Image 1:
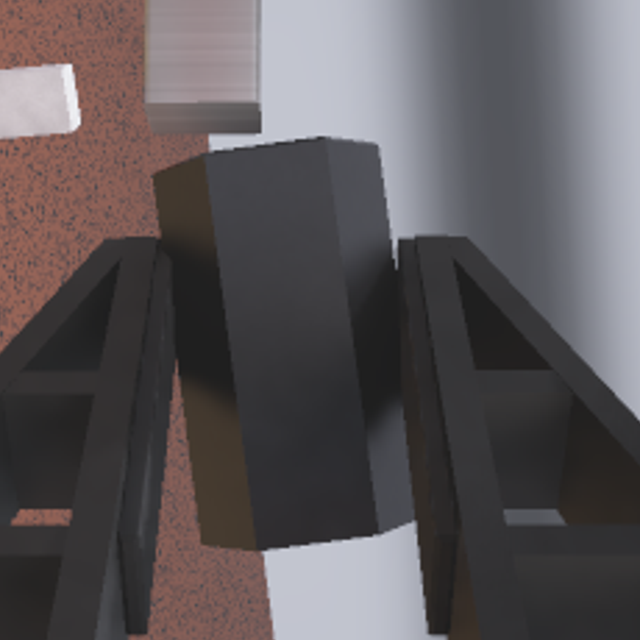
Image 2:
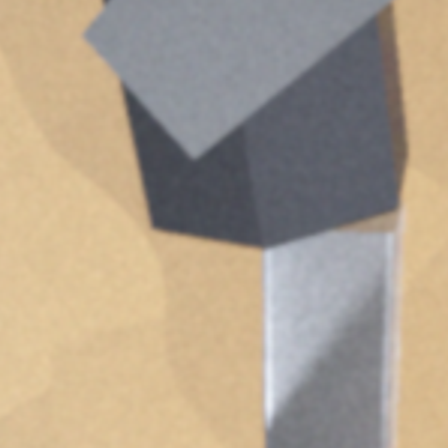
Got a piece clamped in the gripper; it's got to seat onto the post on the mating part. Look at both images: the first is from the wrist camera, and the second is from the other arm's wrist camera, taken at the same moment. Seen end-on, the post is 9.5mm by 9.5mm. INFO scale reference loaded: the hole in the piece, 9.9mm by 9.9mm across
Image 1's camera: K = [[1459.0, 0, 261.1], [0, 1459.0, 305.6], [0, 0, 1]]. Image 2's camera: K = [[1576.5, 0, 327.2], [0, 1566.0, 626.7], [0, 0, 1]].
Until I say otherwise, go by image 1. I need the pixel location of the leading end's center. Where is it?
(265, 157)
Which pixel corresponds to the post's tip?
(204, 119)
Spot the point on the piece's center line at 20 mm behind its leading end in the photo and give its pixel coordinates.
(296, 390)
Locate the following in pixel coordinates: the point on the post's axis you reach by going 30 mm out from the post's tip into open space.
(202, 480)
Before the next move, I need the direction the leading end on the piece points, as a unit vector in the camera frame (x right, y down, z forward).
[-0.13, -0.99, 0.03]
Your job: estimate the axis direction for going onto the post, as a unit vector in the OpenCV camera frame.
[0.00, -0.99, 0.16]
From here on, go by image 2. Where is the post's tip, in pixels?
(335, 212)
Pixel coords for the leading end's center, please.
(283, 194)
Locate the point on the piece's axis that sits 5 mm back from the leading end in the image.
(272, 123)
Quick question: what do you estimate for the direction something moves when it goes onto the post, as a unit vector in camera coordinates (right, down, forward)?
[-0.01, 0.87, 0.50]
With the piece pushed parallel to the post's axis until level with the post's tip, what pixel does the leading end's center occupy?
(283, 229)
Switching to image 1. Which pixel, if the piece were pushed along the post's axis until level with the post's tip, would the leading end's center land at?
(265, 128)
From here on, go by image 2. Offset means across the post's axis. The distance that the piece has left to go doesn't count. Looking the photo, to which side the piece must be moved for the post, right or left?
Right
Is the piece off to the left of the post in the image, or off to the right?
It's off to the left.
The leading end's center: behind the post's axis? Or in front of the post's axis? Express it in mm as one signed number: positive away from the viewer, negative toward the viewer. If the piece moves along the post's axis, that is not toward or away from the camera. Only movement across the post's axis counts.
-4.6
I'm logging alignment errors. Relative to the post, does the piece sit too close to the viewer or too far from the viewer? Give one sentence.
It sits too close to the viewer.
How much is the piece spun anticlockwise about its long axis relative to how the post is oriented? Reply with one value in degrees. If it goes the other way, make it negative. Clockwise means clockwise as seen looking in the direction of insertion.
0
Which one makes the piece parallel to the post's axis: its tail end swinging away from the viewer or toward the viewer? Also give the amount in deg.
7° away
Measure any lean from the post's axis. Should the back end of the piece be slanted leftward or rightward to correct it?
It should be slanted rightward.
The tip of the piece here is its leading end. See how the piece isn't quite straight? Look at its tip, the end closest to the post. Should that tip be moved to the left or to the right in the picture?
Left
